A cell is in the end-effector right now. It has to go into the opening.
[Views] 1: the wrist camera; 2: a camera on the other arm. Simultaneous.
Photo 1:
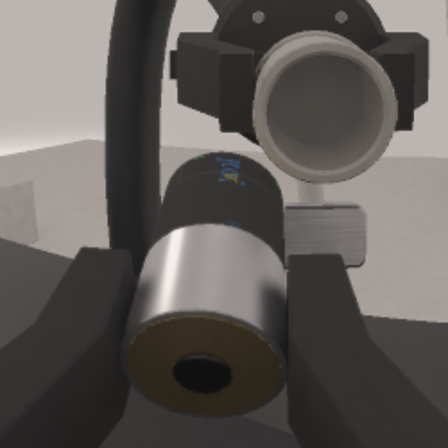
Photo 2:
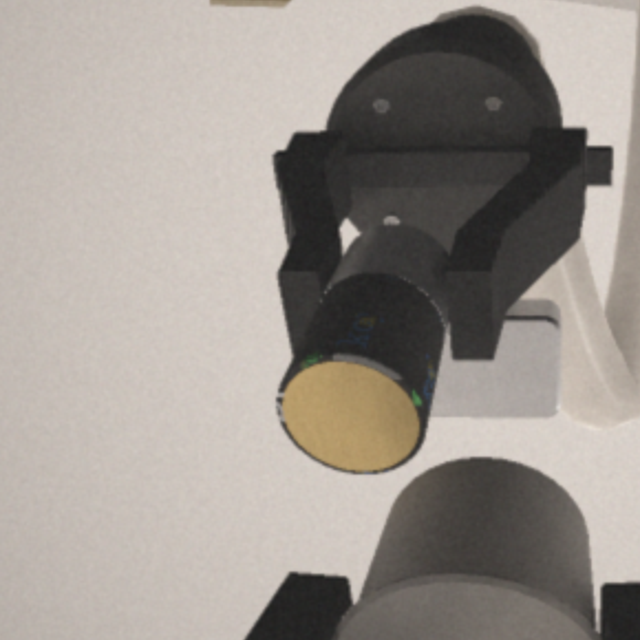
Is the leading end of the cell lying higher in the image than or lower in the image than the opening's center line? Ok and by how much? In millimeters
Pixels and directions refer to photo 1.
lower, 18.6 mm
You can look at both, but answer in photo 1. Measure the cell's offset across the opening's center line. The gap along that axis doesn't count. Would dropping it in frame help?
No
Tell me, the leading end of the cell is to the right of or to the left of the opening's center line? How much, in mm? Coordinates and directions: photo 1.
left, 22.9 mm
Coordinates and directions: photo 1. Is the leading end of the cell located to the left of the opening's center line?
yes
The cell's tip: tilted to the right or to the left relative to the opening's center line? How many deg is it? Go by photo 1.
0°
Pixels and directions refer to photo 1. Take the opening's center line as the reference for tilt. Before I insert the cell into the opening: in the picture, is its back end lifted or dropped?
Dropped
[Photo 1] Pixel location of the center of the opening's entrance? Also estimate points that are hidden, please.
(326, 114)
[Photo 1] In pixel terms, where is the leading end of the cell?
(223, 202)
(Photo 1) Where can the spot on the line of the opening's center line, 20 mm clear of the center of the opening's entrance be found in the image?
(335, 130)
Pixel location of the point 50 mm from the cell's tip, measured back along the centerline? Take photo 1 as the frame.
(203, 370)
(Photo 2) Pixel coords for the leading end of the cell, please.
(349, 419)
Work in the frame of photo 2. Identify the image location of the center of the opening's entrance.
(486, 544)
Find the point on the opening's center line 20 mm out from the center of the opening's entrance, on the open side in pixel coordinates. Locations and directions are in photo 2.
(494, 485)
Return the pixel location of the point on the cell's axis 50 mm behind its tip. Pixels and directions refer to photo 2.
(398, 276)
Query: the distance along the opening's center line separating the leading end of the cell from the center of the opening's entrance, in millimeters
8.0 mm
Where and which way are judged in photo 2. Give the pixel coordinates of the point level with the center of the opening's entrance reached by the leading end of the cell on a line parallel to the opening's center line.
(337, 440)
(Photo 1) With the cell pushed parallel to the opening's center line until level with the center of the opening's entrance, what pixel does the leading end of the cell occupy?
(226, 192)
